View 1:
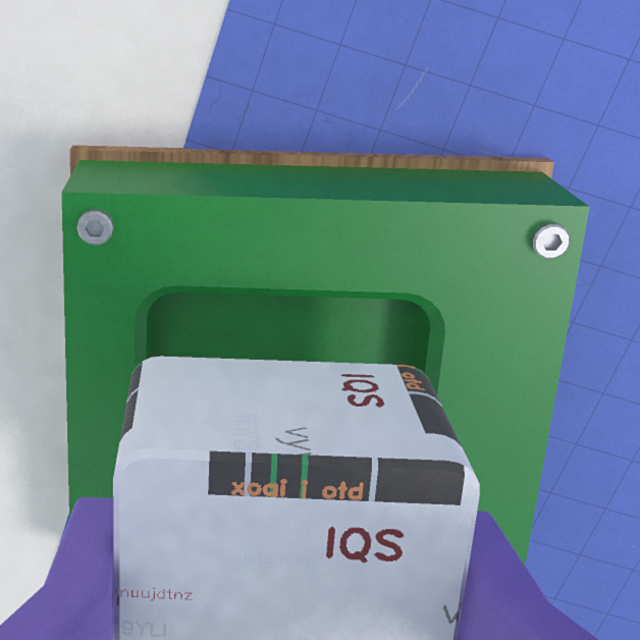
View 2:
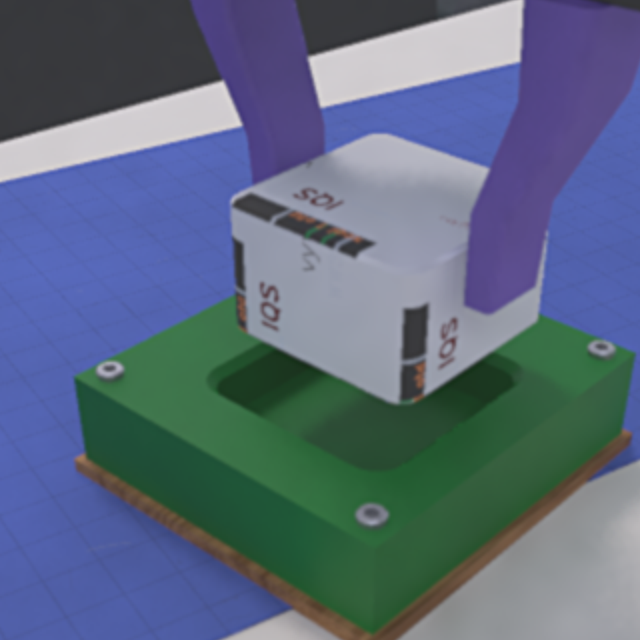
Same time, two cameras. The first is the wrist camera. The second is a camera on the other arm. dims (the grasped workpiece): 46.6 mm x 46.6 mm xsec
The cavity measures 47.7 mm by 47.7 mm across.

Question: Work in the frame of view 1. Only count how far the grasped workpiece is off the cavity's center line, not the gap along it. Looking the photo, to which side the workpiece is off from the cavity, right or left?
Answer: Left
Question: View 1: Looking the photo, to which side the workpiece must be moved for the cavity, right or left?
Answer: Right
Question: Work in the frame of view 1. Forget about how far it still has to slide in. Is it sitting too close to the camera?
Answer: No
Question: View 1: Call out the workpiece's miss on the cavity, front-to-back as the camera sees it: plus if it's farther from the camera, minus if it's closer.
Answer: +3.8 mm
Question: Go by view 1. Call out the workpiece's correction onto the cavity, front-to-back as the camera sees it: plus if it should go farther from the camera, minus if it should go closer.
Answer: -3.8 mm
